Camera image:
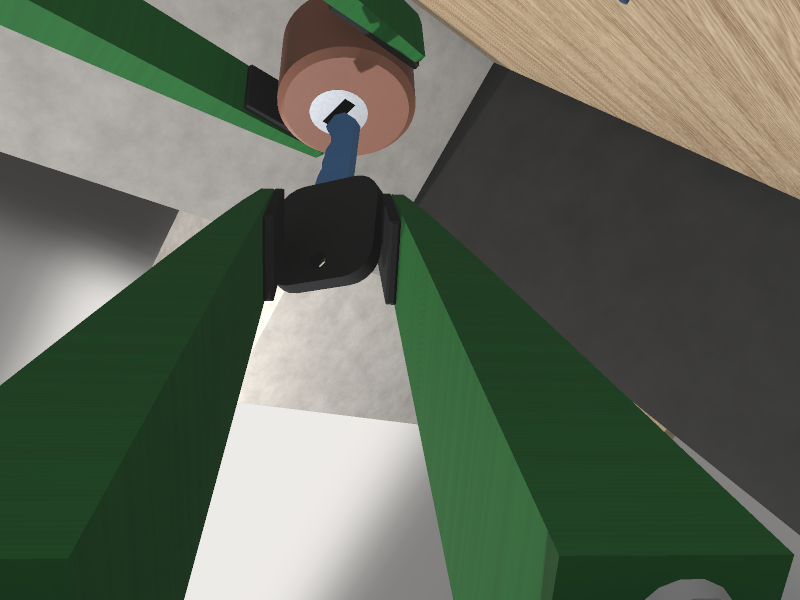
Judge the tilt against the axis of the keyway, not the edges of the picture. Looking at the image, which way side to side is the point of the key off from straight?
Right
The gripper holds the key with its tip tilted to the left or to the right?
The tip is tilted to the right.
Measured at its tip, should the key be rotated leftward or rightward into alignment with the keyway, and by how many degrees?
Leftward, 5°
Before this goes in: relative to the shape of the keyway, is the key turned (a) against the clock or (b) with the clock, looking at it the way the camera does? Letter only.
b
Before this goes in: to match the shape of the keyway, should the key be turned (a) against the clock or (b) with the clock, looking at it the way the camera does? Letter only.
a
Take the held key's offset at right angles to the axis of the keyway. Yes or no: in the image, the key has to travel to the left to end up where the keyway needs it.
Yes
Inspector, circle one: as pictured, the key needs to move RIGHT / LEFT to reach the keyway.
Left
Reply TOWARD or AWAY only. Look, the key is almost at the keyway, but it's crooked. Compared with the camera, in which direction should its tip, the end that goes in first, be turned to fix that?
AWAY
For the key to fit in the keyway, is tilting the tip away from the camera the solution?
Yes
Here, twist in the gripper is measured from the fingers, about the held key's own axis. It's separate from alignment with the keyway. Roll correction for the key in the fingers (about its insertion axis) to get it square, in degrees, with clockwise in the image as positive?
29°
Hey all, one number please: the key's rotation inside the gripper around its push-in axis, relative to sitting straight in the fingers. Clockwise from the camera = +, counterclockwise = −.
-29°
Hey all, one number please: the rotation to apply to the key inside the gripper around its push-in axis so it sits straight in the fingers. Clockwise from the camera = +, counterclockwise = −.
29°
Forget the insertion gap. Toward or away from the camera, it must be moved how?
Away from the camera
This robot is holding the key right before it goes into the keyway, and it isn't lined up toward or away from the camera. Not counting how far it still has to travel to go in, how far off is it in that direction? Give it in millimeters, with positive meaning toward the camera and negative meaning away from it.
+7.3 mm
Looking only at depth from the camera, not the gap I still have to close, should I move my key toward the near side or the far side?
Toward the far side.
